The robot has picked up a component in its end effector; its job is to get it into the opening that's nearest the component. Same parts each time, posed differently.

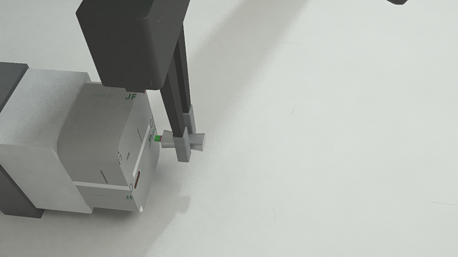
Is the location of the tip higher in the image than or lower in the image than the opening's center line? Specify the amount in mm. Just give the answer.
0.0 mm
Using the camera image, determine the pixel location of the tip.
(154, 138)
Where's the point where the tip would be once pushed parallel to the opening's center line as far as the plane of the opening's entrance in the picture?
(150, 137)
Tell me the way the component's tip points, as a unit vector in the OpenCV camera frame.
[-0.99, -0.08, 0.10]

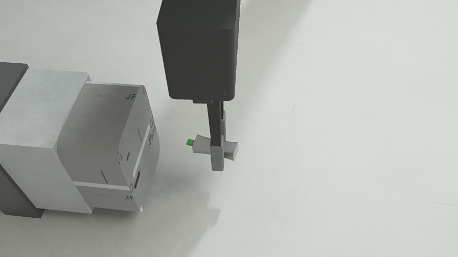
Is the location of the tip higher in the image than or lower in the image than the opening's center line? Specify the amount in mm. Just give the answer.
lower, 0.7 mm
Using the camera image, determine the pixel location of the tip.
(187, 141)
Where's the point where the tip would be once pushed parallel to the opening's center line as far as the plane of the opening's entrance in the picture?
(149, 138)
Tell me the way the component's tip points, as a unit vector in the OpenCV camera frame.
[-0.96, -0.18, 0.23]

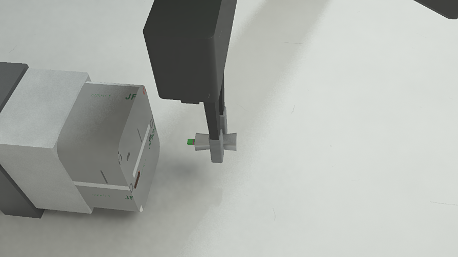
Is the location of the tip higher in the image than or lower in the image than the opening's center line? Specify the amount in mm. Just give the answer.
lower, 0.6 mm
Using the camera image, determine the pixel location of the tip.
(187, 141)
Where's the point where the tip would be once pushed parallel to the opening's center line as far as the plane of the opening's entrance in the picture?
(152, 138)
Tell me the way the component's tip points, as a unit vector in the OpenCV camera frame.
[-1.00, 0.00, 0.09]

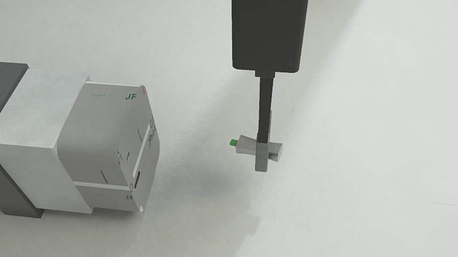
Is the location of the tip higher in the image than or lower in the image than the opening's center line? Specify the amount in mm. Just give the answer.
higher, 1.8 mm
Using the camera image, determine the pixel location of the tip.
(230, 142)
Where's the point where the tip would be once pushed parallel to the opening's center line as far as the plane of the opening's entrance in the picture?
(149, 135)
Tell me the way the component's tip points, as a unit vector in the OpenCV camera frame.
[-0.93, -0.19, 0.31]

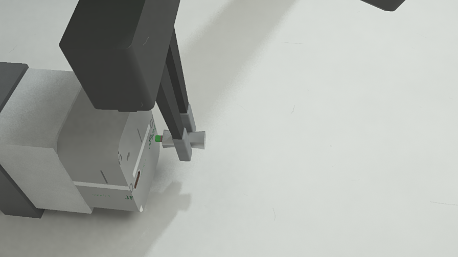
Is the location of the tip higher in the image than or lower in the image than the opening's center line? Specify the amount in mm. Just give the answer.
lower, 0.2 mm
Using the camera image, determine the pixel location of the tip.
(155, 138)
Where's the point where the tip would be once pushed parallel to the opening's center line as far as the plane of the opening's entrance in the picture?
(149, 138)
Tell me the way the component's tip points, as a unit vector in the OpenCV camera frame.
[-1.00, -0.03, 0.06]

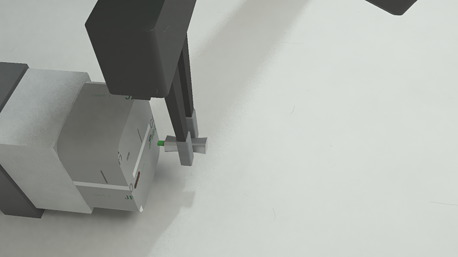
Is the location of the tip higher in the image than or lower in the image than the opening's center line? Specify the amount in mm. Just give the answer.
lower, 3.3 mm
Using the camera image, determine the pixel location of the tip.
(157, 143)
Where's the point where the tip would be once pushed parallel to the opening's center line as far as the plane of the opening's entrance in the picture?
(151, 142)
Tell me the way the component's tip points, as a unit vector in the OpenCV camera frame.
[-1.00, -0.05, 0.08]

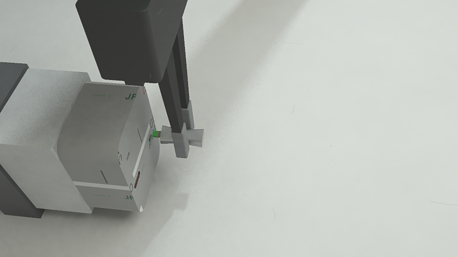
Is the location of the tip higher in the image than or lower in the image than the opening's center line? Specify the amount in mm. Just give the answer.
higher, 3.1 mm
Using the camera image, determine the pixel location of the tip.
(153, 133)
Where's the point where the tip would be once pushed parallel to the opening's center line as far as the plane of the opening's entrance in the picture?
(149, 133)
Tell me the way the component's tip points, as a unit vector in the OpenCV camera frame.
[-1.00, -0.09, 0.03]

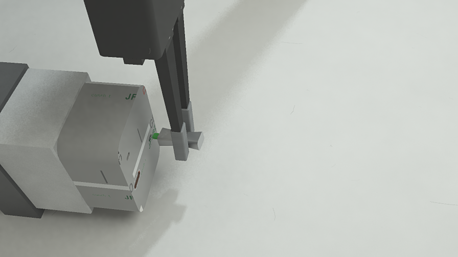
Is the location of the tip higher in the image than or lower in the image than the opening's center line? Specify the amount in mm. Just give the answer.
higher, 1.6 mm
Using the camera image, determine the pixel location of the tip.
(153, 135)
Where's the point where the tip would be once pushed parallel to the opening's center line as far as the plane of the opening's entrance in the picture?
(149, 135)
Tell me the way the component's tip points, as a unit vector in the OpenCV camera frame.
[-0.96, -0.09, 0.26]
